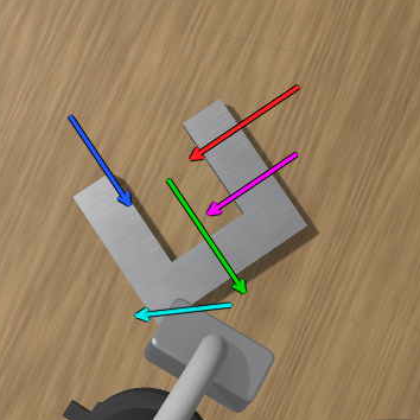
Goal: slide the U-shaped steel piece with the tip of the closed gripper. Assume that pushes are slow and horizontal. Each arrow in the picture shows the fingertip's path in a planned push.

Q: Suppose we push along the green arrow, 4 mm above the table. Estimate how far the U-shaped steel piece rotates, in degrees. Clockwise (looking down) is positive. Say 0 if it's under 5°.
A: 0
